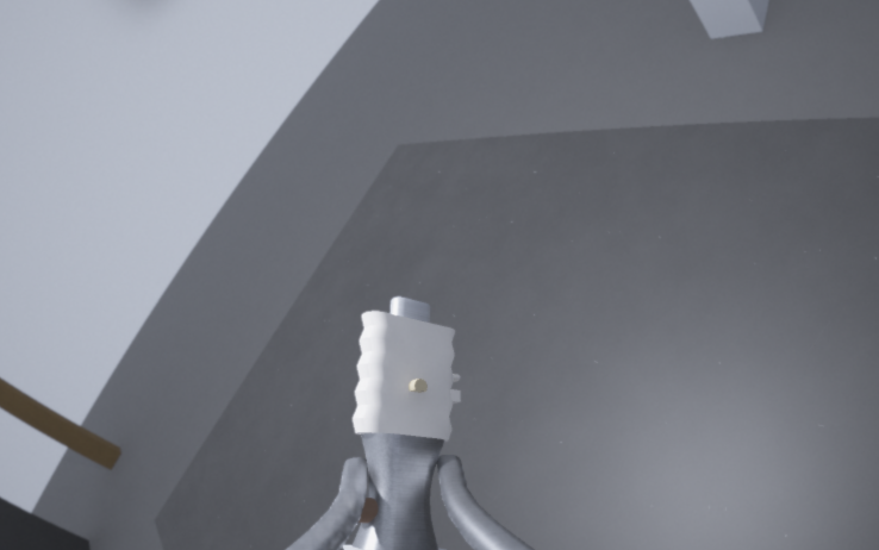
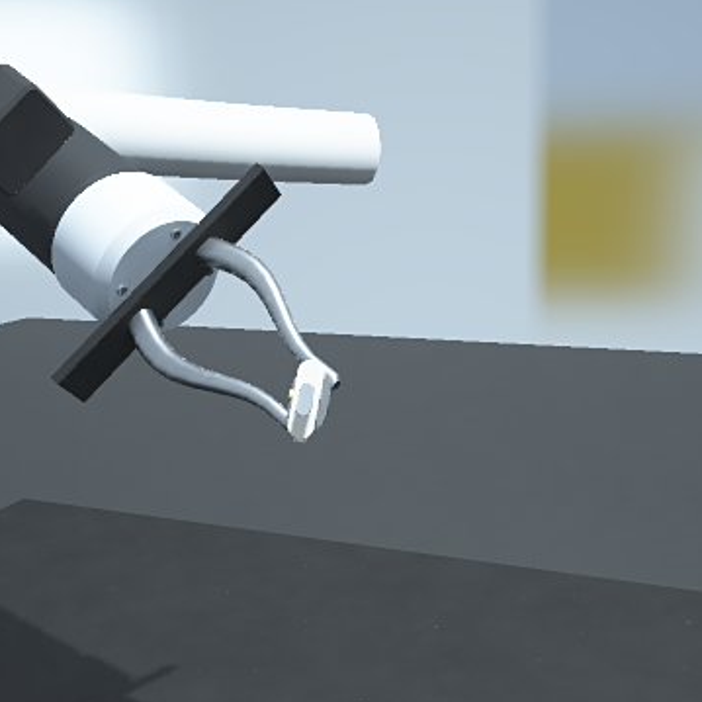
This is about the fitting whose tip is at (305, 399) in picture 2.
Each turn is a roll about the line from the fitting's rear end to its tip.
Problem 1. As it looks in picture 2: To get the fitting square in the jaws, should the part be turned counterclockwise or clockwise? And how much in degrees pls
Clockwise, 31°
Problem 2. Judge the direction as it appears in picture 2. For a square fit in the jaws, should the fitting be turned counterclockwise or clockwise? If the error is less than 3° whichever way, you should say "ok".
Clockwise
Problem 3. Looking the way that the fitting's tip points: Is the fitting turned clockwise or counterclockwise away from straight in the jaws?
Clockwise
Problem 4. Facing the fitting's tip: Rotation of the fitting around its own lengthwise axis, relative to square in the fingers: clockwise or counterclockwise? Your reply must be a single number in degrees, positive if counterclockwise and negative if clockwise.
31
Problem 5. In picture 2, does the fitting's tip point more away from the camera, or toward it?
Toward
